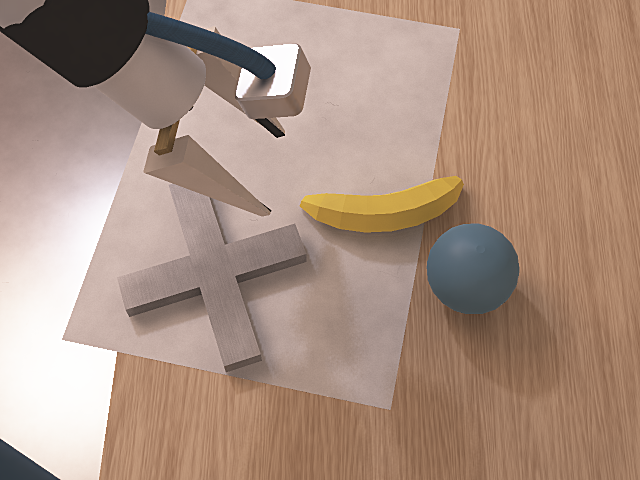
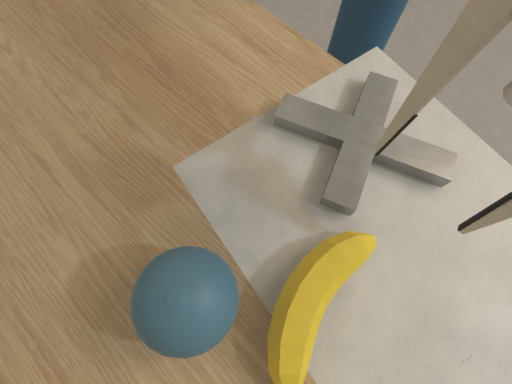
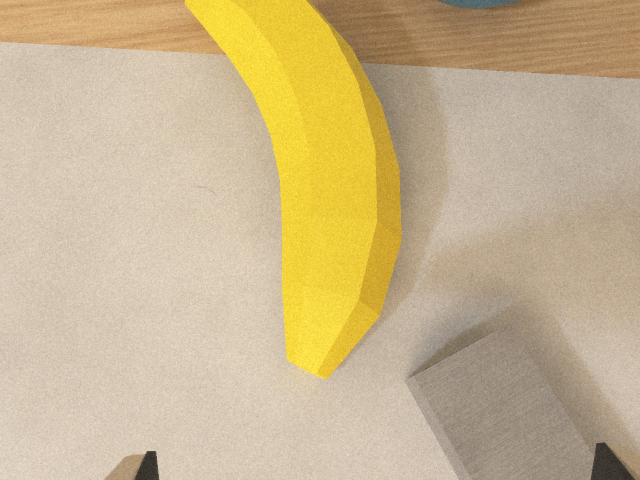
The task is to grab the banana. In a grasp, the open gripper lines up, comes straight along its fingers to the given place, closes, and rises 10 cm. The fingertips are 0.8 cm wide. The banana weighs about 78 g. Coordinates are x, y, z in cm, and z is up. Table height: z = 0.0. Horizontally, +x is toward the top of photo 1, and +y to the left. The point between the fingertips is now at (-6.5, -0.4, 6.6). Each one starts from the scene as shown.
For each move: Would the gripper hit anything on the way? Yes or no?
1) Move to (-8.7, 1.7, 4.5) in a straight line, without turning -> No
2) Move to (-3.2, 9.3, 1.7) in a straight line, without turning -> No
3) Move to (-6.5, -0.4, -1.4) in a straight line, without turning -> Yes
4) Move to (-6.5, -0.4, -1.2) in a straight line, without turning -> Yes
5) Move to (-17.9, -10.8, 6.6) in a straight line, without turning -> No
